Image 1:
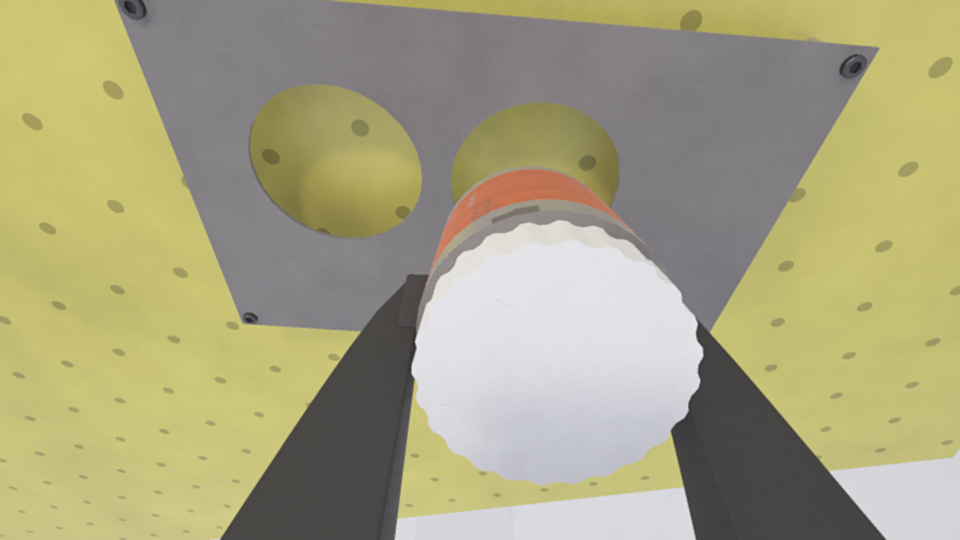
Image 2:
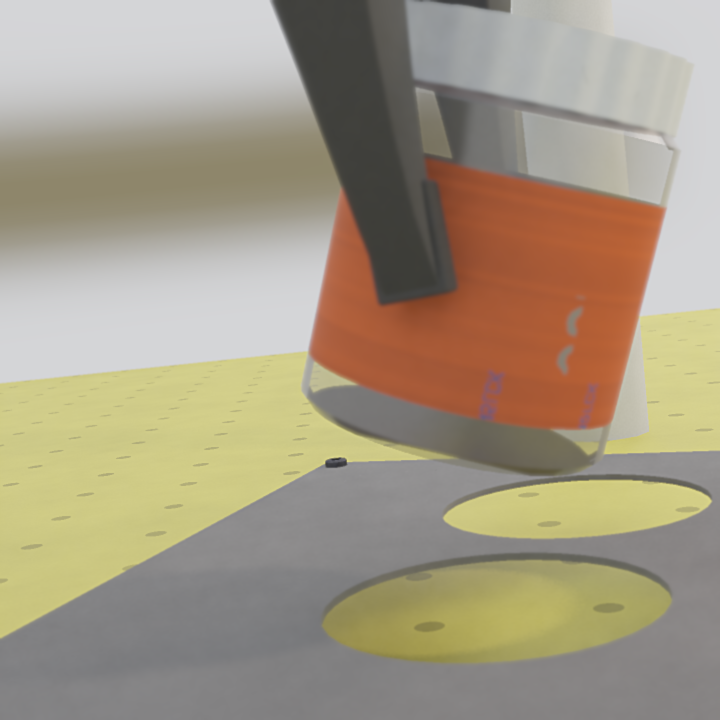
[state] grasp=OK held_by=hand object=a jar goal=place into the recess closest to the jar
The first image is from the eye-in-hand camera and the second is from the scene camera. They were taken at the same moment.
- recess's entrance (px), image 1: [534, 186]
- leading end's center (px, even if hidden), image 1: [526, 250]
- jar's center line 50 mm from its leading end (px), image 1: [543, 323]
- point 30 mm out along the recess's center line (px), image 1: [540, 232]
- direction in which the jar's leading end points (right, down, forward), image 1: [0.02, -0.37, 0.93]
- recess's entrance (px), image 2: [493, 600]
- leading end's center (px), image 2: [449, 426]
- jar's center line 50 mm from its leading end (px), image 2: [511, 155]
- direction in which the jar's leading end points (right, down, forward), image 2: [-0.20, 0.96, 0.19]
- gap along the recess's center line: 31.5 mm
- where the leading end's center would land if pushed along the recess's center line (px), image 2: [465, 593]
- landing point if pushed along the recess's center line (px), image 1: [522, 200]
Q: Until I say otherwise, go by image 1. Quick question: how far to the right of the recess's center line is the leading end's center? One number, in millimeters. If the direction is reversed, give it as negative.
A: -5.1
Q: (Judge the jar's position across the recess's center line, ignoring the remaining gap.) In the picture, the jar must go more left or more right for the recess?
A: More right
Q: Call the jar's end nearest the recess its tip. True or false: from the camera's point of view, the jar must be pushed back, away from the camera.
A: False
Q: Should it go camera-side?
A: Yes.
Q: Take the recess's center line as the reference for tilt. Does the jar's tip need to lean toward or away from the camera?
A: It needs to lean toward the camera.
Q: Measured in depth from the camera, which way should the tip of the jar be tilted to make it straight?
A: Toward the camera
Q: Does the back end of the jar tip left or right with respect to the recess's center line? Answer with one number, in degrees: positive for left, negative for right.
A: -3
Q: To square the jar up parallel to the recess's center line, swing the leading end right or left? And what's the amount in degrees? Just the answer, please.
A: right, 3°
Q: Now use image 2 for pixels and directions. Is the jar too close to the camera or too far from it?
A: Too far
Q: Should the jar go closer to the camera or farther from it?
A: Closer
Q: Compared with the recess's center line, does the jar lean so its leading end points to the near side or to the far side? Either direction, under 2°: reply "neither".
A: far side
